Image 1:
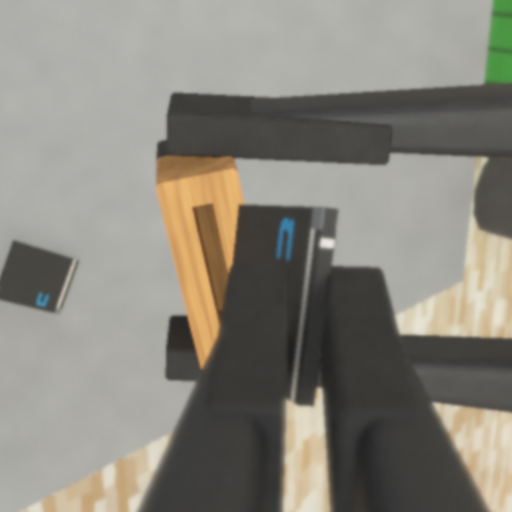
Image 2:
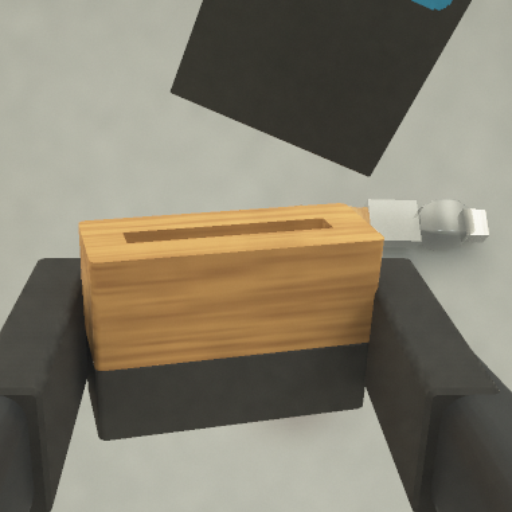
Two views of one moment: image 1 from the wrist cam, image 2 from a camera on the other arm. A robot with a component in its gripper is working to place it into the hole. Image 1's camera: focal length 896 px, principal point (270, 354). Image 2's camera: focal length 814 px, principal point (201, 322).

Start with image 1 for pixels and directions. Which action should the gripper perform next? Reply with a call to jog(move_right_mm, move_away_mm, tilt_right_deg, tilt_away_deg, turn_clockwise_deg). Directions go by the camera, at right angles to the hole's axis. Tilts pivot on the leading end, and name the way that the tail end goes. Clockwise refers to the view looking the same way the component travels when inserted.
jog(-2.6, 3.9, -16, 17, -21)
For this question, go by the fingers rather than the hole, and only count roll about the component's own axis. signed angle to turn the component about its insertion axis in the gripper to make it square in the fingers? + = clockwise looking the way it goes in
-5°
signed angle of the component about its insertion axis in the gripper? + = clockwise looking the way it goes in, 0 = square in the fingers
+5°
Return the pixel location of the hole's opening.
(218, 275)
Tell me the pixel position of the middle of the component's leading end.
(235, 284)
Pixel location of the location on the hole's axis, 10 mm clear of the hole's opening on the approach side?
(221, 302)
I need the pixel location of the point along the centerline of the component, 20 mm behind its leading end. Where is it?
(283, 298)
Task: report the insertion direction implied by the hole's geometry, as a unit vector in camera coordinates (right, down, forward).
[-0.11, -0.49, 0.87]
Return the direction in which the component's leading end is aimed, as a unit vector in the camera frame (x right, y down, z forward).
[-0.35, -0.17, 0.92]
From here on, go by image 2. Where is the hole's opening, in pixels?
(229, 230)
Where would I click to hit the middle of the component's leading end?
(271, 132)
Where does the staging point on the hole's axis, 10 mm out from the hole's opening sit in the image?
(232, 148)
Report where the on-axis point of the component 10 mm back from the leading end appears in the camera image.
(309, 50)
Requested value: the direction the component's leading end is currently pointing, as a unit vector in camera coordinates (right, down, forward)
[-0.34, 0.70, 0.63]
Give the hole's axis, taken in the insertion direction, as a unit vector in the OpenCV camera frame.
[-0.01, 0.88, 0.47]
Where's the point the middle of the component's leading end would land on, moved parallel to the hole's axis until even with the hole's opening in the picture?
(265, 236)
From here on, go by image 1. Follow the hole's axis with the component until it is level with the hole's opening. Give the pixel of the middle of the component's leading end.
(230, 252)
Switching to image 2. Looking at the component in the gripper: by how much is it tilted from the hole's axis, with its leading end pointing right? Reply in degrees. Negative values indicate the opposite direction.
-20
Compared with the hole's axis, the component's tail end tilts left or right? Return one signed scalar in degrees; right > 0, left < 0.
20
